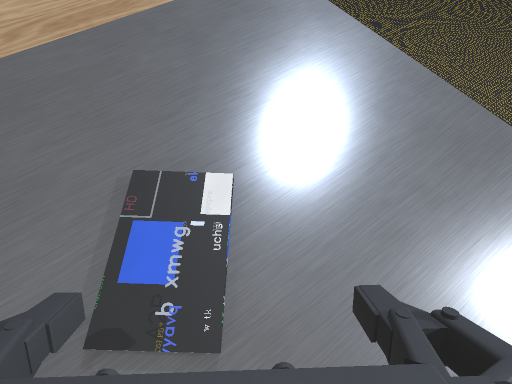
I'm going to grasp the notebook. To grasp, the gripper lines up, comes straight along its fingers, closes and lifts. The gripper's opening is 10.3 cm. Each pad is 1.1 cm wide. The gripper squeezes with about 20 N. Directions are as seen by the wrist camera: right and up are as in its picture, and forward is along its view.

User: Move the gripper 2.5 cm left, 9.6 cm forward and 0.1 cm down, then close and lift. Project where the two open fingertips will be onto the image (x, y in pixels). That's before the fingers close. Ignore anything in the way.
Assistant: (132, 252) and (273, 250)

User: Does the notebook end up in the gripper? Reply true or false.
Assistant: false
